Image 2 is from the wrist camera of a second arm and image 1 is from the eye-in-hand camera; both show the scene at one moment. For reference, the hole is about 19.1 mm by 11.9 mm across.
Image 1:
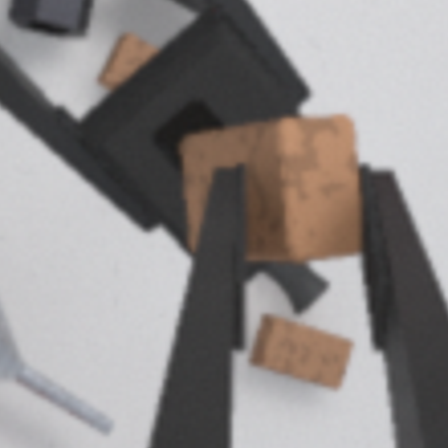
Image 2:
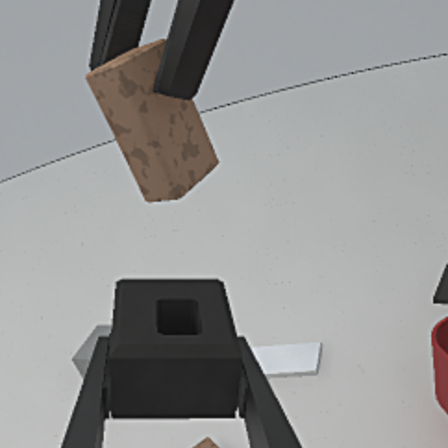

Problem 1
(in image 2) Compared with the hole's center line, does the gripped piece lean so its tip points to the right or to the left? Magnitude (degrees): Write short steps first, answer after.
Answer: Tip at x=183, y=182
30 mm back along its center line: x=130, y=66
If it were straight, that would be at x=186, y=55
The difference has a component of 55.8 px to the left
At about 4.63 px/mm, that's 55.8 / 4.63 = 12.1 mm
Its tail end leans asin(12.1 / 30) = 24° that way, so its tip points to the right
So: 24° right

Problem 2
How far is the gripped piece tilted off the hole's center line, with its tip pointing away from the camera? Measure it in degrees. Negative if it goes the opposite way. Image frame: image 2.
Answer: 3

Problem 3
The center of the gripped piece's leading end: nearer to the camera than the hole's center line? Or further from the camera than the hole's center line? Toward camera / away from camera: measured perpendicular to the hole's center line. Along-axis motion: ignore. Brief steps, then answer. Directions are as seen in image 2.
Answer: Image 2: tip at x=183, y=182, hole at x=178, y=315
Image 1: tip at x=219, y=194, hole at x=206, y=154
Let g be the gap along the axis, d the offset away from image 2's camera, and s the offset to the right in image 2
s ≈ 0.2 mm
In image 2 it looks 31.2 mm out along the axis: 0.86 g + 0.5 d = 31.2
In image 1 it looks 6.3 mm out along the axis: 0.27 g + 0.95 d + 0.18 s = 6.3
Solving: g = 38.9 mm, d = -4.5 mm
So: Nearer

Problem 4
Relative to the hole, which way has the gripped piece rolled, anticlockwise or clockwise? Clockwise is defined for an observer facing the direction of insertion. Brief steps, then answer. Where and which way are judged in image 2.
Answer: Across its tip, its midline runs from x=167, y=184 to x=200, y=180
Matched to the hole, that would run from x=163, y=190 to x=204, y=174
So it's rolled about 39° clockwise
So: Clockwise
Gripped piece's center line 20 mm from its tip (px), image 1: x=279, y=190
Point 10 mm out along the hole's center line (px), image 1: x=213, y=168
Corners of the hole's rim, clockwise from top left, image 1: x=147, y=137, x=197, y=94, x=264, y=170, x=215, y=212
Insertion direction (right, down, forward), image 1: [-0.15, -0.31, 0.94]
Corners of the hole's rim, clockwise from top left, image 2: x=155, y=298, x=197, y=299, x=203, y=334, x=157, y=334
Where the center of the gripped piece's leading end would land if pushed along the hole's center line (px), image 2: x=179, y=324
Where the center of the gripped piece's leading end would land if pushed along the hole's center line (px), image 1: x=191, y=137
